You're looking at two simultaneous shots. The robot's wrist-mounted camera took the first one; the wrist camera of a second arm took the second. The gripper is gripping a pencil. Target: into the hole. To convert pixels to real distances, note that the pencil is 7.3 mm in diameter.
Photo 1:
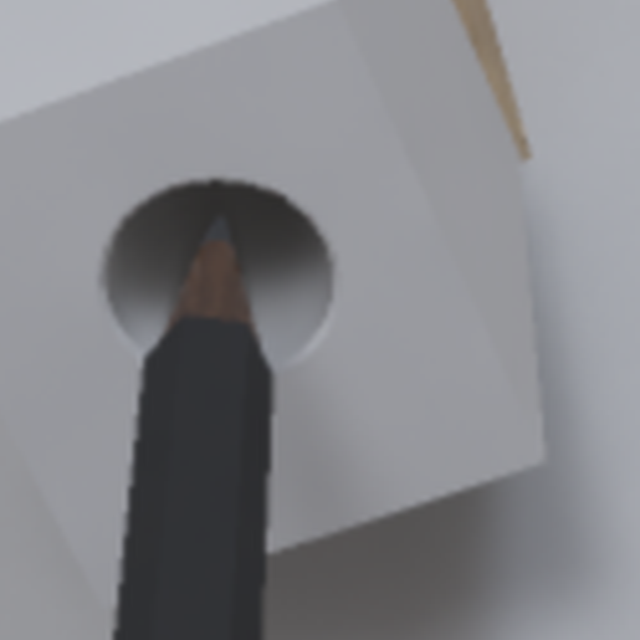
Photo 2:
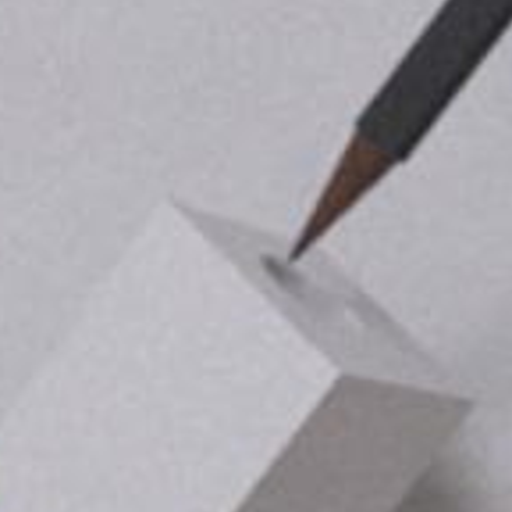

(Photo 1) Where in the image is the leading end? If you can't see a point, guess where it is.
(219, 222)
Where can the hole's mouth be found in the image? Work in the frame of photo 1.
(219, 284)
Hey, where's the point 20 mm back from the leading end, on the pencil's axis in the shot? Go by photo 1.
(206, 401)
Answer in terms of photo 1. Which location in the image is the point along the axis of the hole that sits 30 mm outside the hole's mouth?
(200, 568)
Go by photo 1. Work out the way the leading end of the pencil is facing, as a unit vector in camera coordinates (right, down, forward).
[0.06, -0.45, 0.89]
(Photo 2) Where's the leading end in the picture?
(289, 262)
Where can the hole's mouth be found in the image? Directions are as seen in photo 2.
(312, 294)
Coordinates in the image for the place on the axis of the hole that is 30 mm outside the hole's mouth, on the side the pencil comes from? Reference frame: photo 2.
(474, 81)
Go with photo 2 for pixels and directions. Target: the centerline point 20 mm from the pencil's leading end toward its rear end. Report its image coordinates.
(398, 118)
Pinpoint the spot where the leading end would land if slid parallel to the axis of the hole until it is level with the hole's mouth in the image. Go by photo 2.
(278, 276)
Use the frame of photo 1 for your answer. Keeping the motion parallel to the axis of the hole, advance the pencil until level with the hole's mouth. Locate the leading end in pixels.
(220, 205)
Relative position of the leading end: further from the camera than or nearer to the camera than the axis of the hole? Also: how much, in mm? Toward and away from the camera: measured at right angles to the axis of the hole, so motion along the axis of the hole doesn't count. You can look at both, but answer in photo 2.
3.2 mm nearer
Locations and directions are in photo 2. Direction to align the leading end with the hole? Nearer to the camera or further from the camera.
further
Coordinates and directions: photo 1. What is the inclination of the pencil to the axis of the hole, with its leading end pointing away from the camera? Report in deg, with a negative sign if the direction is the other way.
0.0
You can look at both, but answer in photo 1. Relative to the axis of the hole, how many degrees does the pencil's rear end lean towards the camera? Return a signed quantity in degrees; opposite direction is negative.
0.0
